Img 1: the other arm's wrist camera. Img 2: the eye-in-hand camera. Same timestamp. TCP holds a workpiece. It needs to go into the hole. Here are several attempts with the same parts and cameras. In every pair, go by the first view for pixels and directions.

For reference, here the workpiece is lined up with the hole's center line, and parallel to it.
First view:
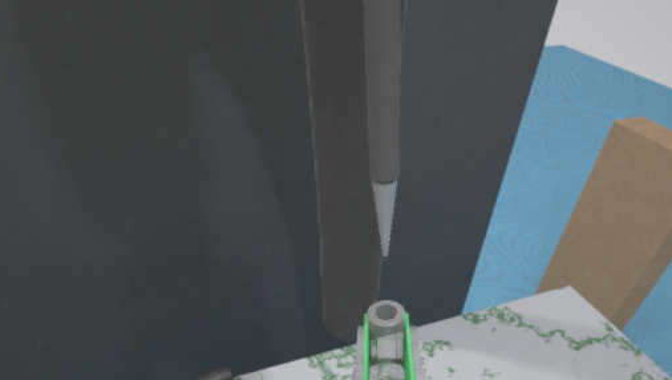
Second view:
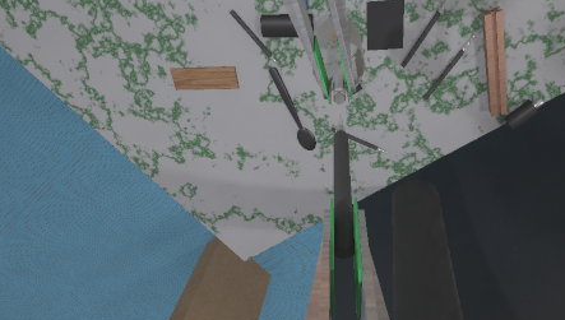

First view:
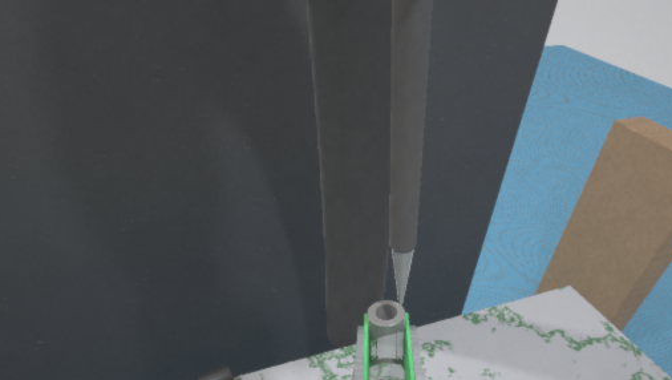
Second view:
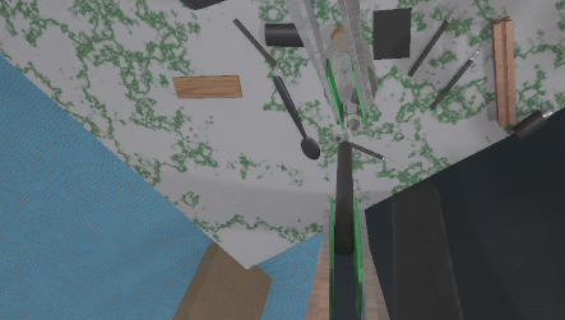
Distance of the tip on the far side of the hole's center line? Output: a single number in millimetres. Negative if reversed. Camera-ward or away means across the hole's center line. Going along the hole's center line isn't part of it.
-1

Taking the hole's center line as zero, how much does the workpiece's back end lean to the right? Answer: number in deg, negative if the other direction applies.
1

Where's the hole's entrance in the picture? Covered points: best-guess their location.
[386, 312]

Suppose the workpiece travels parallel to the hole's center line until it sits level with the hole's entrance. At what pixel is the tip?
[400, 313]

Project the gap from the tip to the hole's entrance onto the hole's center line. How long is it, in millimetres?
4 mm
